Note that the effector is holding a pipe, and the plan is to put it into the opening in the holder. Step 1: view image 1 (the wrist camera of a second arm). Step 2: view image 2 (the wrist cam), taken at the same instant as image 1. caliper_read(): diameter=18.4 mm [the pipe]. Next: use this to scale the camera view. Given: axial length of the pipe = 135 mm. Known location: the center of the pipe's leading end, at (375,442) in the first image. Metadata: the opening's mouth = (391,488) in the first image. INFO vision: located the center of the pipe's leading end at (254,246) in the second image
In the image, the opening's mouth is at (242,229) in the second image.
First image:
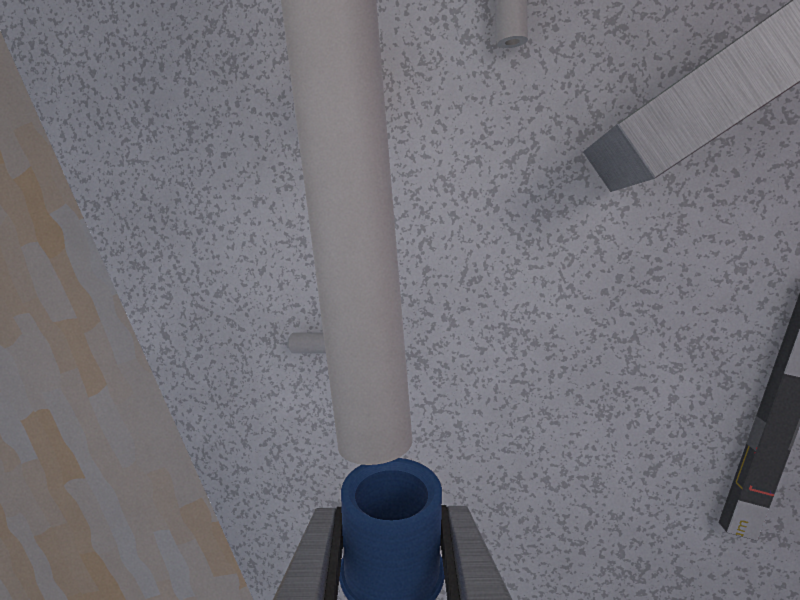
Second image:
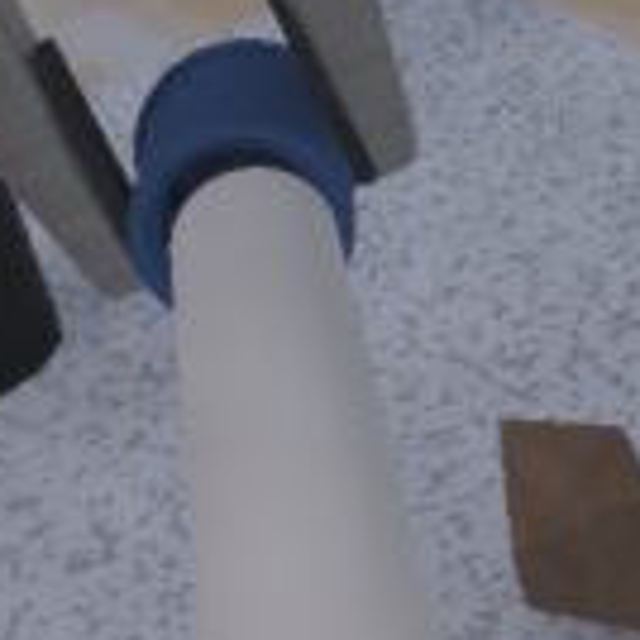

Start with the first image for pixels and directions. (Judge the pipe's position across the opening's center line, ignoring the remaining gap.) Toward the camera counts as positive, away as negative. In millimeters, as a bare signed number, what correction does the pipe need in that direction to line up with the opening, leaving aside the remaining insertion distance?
-3.4
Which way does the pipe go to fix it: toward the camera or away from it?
Away from the camera, 3.4 mm.
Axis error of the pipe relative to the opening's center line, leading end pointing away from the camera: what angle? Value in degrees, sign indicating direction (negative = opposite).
-3
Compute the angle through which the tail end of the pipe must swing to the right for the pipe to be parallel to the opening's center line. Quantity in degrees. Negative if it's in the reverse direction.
+5
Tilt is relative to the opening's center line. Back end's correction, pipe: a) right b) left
a
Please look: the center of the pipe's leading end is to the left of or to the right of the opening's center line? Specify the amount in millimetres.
Left, 4.0 mm
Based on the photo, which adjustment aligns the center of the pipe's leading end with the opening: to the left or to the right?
Right
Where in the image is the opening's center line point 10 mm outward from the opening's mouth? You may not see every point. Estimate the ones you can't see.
(391,455)
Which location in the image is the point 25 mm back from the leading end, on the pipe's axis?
(365,347)
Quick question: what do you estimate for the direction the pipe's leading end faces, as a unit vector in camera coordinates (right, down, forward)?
[0.08, 0.96, 0.25]
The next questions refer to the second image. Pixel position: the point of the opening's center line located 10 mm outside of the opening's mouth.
(238,264)
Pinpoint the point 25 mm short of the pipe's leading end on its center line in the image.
(270,346)
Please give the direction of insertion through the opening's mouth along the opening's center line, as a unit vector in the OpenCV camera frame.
[-0.08, -0.27, 0.96]
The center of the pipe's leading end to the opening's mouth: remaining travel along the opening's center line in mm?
16.3 mm
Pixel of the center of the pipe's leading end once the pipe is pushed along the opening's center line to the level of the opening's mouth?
(259,191)
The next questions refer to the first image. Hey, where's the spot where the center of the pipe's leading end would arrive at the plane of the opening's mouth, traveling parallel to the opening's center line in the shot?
(376,497)
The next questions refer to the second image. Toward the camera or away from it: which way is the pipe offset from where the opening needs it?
Toward
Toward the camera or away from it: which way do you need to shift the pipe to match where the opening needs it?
Away
